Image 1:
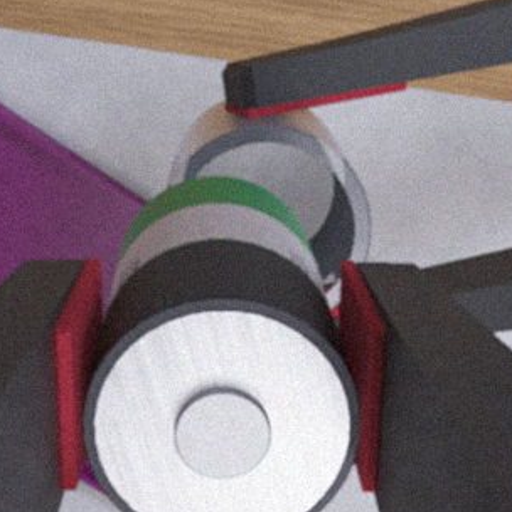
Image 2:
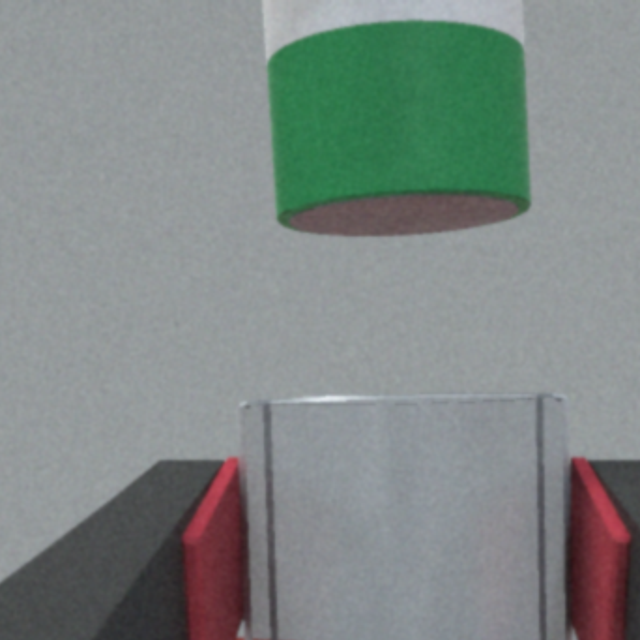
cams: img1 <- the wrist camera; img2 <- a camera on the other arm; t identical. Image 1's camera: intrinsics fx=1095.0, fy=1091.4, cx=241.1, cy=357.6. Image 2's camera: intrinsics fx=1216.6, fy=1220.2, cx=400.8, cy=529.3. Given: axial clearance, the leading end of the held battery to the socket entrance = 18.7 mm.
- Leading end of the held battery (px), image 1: (216, 270)
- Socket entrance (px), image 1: (265, 233)
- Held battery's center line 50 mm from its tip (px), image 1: (222, 430)
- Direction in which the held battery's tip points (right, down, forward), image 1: [-0.03, -0.37, 0.93]
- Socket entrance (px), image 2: (402, 399)
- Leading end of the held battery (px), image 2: (403, 218)
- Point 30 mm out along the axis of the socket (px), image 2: (395, 83)
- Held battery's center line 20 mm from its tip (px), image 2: (393, 15)
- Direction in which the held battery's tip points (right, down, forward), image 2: [0.05, 0.99, 0.09]
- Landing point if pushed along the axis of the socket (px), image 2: (408, 401)
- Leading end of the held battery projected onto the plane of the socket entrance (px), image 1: (216, 236)
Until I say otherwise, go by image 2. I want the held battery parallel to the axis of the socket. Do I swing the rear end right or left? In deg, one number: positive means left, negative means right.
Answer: -2
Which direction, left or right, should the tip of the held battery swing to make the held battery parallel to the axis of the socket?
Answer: Left
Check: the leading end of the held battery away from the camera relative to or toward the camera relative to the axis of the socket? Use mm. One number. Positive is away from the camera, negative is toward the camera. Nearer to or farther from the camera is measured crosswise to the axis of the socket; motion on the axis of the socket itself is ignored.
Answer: 7.3
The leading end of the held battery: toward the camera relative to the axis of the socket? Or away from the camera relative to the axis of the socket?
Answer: Away
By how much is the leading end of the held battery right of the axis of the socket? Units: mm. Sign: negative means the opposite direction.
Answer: 0.5
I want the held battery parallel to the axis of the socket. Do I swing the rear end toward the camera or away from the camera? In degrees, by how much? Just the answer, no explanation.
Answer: Away, 1°
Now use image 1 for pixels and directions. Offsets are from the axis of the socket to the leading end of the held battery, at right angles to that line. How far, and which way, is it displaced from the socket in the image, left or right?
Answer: 7.3 mm left
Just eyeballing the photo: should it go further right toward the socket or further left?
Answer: It should go further right.
